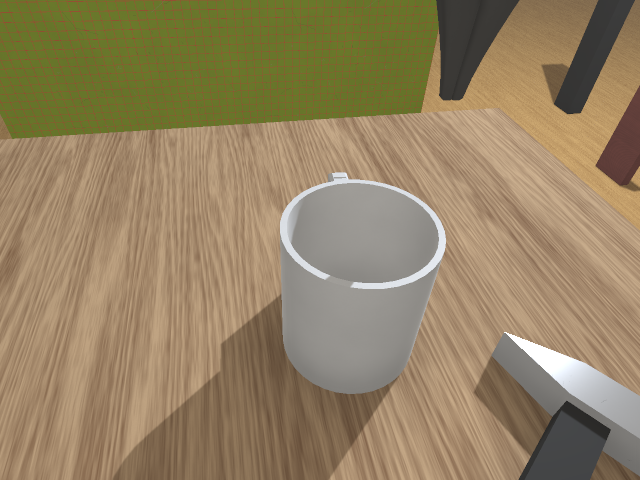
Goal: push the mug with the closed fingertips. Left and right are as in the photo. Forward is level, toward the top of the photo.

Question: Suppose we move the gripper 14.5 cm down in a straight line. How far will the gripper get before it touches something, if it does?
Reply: About 5.8 cm
